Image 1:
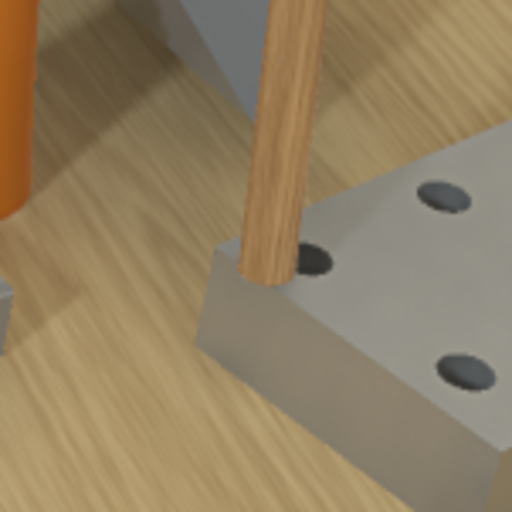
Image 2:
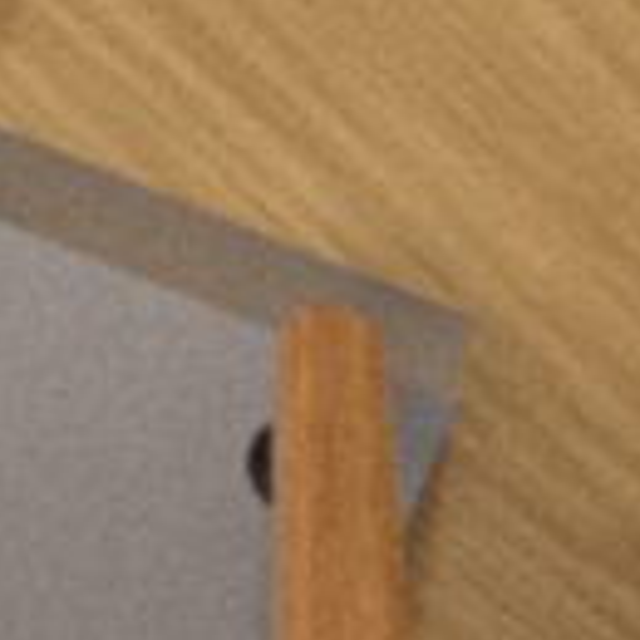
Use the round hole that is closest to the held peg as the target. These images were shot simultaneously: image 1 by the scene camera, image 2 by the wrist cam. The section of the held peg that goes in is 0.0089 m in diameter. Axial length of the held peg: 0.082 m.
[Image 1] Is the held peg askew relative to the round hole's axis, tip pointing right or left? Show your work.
Tip at (266, 274)
30 mm back along its center line: (287, 98)
If it were straight, that would be at (303, 114)
The difference has a component of 19.5 px left
At about 6.67 px/mm, that's 19.5 / 6.67 = 2.9 mm
Its tail end leans asin(2.9 / 30) = 6° that way, so its tip points right
Answer: Right
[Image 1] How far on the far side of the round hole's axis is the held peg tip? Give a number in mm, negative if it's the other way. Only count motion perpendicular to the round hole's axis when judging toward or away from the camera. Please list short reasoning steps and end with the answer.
Image 1: tip at (266, 274), round hole at (304, 258)
Image 2: tip at (328, 353), round hole at (300, 467)
Let g be the gap along the axis, d the offset away from image 1's camera, and s the offset to the right in image 1
s ≈ -5.3 mm
In image 1 it looks -3.8 mm out along the axis: 0.83 g + 0.56 d = -3.8
In image 2 it looks -0.3 mm across the axis (right is positive): 0.5 d - 0.87 s = -0.3
Solving: g = 2.0 mm, d = -9.8 mm
Answer: -9.8
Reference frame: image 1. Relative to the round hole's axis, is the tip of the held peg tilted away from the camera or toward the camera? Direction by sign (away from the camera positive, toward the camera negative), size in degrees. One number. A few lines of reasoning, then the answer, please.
If it were straight, the held peg would be seen about 56° from end-on
It's seen about 64° from end-on
Its tail end leans 64 - 56 = 8° away from the camera, so its tip points toward the camera
Answer: -8
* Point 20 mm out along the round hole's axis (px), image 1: (329, 154)
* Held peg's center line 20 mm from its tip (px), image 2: (334, 487)
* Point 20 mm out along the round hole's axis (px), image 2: (268, 578)
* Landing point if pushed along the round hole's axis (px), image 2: (330, 343)
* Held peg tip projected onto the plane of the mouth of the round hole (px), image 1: (263, 285)
